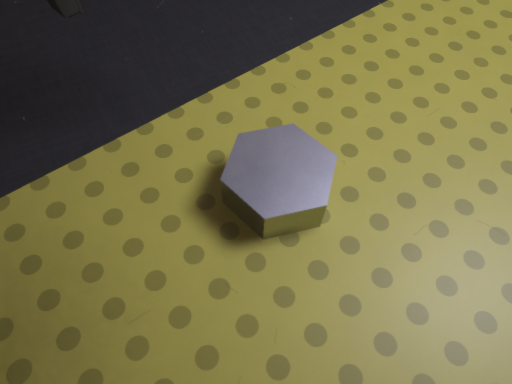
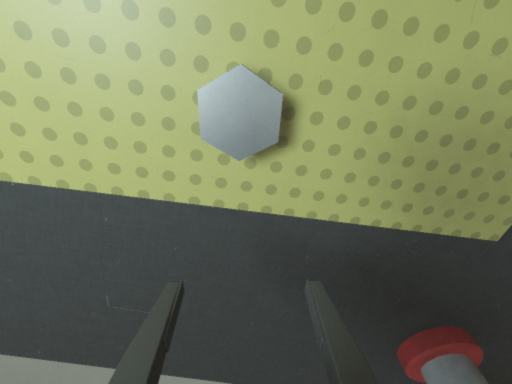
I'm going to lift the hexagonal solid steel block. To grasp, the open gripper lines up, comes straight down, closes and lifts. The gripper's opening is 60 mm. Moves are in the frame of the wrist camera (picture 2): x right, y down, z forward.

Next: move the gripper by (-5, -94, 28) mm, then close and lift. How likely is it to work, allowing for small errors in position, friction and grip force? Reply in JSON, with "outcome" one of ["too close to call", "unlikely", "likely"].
{"outcome": "likely"}
